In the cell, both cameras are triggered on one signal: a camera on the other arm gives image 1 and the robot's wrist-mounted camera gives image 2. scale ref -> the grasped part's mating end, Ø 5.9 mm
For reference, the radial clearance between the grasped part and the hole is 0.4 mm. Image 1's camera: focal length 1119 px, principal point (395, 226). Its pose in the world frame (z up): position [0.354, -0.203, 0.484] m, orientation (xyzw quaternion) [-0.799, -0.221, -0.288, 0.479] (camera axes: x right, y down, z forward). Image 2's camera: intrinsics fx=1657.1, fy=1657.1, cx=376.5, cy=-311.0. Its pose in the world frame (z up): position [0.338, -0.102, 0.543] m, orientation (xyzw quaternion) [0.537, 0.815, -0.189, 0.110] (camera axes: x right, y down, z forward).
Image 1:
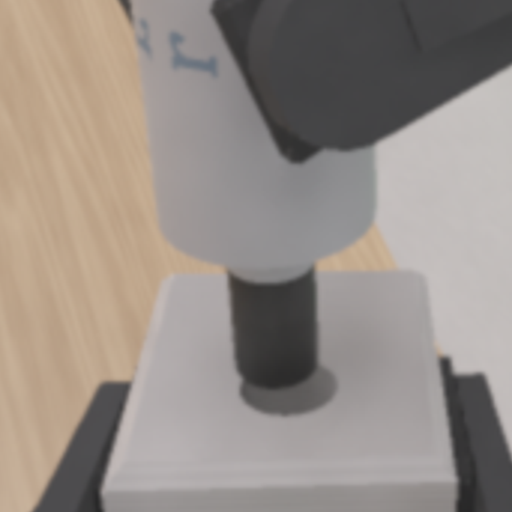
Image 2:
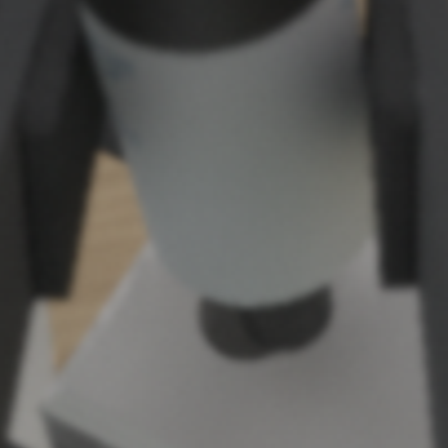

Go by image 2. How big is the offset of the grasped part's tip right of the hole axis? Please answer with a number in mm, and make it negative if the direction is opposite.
2.4

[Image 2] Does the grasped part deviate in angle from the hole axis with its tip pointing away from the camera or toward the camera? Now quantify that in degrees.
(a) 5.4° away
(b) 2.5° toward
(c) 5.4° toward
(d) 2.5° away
b

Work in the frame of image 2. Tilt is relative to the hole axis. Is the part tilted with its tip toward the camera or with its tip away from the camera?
It's tilted 2.5° with its tip toward the camera.

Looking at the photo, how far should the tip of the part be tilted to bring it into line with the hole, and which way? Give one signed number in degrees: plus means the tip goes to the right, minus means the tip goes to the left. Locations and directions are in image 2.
-3.5°

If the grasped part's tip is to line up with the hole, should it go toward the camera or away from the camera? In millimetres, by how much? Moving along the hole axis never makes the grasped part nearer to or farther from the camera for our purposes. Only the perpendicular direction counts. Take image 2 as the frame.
0.6 mm away

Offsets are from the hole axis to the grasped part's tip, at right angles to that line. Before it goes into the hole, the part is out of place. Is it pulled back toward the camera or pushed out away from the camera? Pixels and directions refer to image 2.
Pulled back

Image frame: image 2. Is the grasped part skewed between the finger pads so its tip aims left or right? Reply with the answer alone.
right
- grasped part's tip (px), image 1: (277, 364)
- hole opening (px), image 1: (288, 386)
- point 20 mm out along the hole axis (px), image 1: (275, 112)
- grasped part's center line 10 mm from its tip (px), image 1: (269, 243)
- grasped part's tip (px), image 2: (288, 311)
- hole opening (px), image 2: (250, 311)
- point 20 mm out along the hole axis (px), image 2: (226, 126)
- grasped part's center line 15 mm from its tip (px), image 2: (258, 170)
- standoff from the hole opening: 0.4 mm
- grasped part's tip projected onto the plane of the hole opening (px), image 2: (288, 314)
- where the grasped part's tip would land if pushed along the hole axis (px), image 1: (277, 368)

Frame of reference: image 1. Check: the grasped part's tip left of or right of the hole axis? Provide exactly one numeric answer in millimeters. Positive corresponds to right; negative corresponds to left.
-0.7
